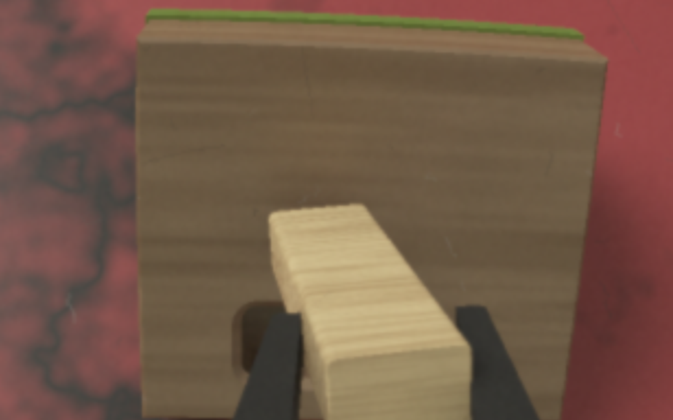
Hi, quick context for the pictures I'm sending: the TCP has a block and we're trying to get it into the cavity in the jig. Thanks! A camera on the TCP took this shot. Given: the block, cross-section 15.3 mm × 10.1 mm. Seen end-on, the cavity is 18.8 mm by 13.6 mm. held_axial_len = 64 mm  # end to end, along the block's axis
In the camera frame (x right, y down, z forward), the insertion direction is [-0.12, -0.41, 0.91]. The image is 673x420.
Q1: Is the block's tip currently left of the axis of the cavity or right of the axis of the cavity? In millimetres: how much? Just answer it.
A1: right, 5.0 mm
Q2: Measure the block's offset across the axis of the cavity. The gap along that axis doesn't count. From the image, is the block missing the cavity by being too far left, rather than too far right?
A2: No
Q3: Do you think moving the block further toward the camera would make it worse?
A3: Yes
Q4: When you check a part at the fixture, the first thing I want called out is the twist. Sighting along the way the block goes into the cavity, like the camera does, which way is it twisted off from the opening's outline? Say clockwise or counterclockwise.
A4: counterclockwise
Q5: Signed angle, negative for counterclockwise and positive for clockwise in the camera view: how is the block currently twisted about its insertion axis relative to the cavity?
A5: -6°
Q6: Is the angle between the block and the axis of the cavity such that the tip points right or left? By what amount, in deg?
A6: left, 6°
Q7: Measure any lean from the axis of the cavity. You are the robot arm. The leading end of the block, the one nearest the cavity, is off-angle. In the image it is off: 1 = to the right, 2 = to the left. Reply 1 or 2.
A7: 2
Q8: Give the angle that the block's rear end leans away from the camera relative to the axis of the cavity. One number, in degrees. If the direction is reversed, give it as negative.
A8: -5
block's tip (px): (319, 238)
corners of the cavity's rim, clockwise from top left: (241, 309), (351, 311), (348, 382), (240, 380)
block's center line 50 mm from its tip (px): (376, 348)
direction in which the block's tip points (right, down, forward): [-0.22, -0.33, 0.92]
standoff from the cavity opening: 10.2 mm
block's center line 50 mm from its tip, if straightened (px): (333, 384)
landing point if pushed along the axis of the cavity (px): (317, 218)
